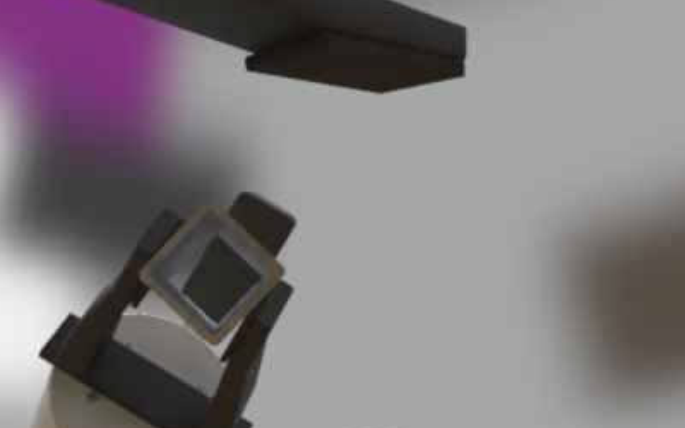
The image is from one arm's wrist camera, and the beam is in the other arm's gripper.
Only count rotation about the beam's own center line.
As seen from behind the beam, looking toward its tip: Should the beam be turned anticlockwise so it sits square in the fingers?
No
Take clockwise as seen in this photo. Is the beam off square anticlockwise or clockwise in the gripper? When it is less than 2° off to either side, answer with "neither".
Clockwise
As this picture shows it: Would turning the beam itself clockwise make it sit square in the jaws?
No
